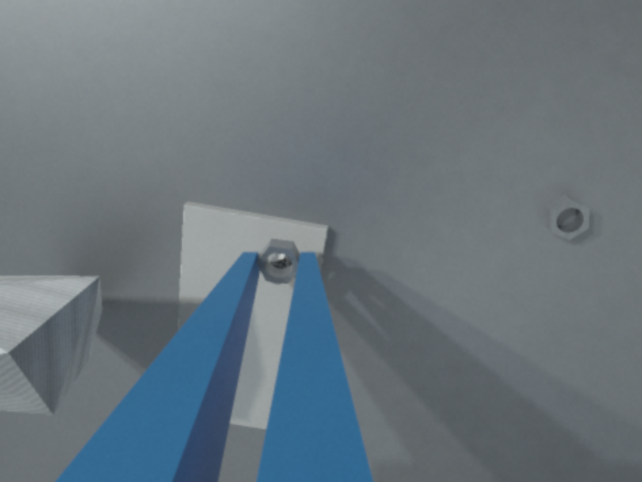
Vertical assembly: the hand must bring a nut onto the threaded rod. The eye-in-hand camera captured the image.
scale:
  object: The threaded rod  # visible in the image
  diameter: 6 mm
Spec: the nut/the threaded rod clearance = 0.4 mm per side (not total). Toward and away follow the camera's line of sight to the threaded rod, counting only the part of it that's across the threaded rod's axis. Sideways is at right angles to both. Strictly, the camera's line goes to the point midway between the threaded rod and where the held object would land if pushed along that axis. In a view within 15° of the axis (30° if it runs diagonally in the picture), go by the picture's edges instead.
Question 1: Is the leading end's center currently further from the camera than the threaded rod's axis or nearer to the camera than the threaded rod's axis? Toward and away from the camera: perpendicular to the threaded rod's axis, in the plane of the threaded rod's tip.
Nearer
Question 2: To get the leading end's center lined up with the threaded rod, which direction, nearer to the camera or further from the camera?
Further
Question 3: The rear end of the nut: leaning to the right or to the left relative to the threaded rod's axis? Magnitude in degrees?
Right, 3°
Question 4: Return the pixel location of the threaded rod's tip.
[277, 274]
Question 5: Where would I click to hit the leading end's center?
[281, 256]
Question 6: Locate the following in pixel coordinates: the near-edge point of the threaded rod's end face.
[280, 265]
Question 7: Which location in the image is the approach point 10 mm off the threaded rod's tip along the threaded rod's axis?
[270, 293]
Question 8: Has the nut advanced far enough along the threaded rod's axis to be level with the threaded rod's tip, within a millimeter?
Yes
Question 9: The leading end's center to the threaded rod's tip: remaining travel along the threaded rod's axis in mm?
0 mm
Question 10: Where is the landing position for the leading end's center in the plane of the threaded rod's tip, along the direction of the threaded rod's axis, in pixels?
[281, 255]
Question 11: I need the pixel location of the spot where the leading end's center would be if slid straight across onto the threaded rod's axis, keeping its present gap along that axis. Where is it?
[276, 275]
